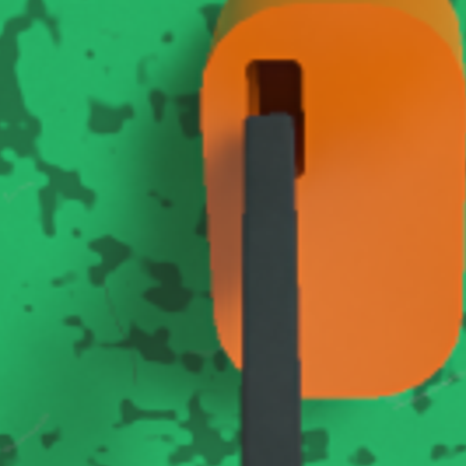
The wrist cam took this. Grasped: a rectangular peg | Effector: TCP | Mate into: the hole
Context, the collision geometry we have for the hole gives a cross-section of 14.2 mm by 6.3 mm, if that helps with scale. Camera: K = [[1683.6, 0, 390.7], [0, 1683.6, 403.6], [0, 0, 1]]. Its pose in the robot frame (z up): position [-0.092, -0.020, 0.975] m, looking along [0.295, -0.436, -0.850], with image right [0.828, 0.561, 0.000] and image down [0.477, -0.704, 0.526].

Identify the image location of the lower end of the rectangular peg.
(270, 163)

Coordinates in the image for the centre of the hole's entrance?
(276, 120)

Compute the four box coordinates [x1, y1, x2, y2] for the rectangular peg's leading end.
[243, 114, 297, 209]

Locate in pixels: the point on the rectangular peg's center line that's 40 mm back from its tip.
(272, 429)

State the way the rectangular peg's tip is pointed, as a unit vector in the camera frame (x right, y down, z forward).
[-0.05, -0.73, 0.68]

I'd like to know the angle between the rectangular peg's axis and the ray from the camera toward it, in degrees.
39 degrees

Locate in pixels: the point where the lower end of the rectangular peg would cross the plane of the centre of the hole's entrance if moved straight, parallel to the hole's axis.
(272, 151)

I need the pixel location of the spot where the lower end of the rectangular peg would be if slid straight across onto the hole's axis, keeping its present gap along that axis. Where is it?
(274, 131)

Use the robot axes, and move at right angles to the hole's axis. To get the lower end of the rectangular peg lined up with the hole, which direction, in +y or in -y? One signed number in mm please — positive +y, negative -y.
3

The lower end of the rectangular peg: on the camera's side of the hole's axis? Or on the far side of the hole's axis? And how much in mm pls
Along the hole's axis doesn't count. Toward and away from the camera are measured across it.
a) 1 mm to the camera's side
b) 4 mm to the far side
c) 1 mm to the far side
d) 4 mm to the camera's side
b

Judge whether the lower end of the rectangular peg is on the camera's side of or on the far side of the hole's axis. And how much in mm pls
far side, 4 mm

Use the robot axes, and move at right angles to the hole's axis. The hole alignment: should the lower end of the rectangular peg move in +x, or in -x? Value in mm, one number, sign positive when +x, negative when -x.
-2

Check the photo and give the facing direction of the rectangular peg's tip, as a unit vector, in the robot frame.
[-0.19, 0.19, -0.96]

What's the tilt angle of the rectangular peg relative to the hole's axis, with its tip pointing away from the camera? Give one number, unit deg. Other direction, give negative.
-15

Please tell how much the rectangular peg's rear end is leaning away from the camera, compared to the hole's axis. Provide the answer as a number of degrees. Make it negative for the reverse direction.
15

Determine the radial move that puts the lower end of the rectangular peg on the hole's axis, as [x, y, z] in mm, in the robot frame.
[-1.7, 3.5, 0.0]

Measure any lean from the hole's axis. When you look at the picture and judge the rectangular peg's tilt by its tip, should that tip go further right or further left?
The tip should go further right.

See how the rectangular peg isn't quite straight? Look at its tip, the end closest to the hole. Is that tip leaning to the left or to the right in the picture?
Left

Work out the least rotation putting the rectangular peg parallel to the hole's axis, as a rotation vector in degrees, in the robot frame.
[-11, -11, 0]
